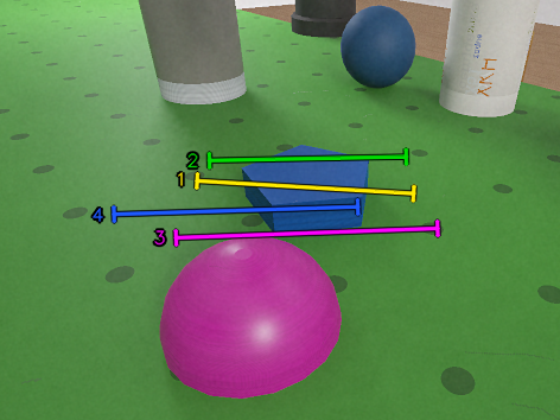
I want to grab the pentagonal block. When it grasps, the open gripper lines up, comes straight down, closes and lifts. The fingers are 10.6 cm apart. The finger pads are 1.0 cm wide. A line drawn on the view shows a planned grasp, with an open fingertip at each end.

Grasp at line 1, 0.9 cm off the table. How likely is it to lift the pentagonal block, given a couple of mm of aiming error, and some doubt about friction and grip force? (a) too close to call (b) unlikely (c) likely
c
